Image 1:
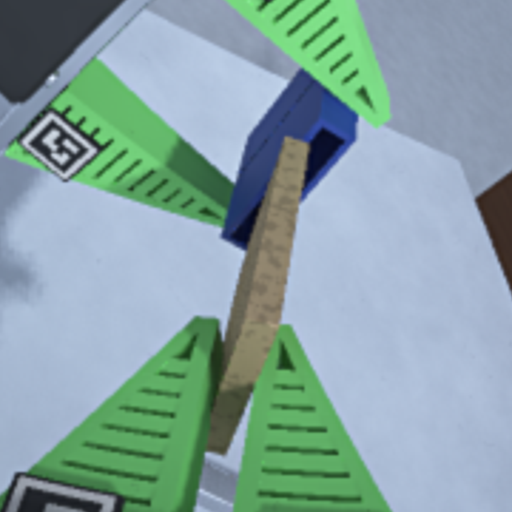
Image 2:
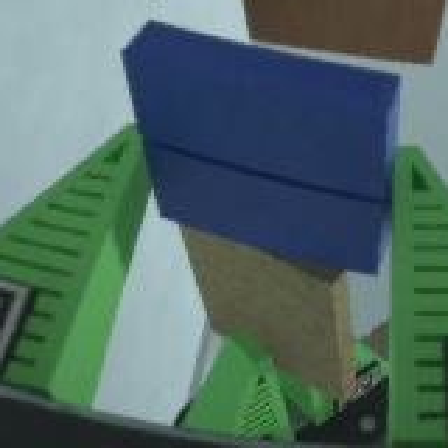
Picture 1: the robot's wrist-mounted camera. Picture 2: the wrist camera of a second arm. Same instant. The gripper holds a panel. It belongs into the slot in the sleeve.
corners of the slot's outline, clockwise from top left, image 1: (322, 127), (345, 141), (251, 248), (229, 237)
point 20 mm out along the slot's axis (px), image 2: (278, 281)
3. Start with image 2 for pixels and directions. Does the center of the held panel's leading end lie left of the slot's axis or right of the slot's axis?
left
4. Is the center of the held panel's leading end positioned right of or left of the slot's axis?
left
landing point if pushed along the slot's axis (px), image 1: (274, 202)
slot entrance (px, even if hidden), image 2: (272, 231)
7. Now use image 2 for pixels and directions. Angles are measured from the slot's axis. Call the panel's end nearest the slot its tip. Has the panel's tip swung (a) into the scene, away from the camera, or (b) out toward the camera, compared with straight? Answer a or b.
a
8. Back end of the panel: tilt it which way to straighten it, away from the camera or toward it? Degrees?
Away from the camera, 3.3°
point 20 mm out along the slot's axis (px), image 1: (274, 250)
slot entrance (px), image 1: (284, 192)
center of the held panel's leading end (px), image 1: (273, 209)
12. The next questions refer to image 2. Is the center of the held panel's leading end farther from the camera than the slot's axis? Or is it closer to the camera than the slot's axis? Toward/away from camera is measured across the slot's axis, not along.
farther
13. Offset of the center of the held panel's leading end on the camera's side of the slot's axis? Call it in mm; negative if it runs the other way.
-1.5
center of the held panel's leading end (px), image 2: (253, 234)
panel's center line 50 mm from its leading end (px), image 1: (239, 367)
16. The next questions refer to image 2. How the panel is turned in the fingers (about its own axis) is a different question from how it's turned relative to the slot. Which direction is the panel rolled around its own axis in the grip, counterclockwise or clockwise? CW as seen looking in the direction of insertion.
clockwise
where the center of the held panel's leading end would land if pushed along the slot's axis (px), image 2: (252, 227)
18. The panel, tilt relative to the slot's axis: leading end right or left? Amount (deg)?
left, 1.9°
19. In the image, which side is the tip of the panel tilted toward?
Left
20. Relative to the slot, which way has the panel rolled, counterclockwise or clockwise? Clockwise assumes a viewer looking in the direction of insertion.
counterclockwise
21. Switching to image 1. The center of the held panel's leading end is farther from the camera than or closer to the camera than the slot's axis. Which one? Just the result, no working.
farther
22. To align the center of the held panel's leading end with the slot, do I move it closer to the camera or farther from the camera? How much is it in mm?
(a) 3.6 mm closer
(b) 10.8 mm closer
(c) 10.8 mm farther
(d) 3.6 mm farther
a
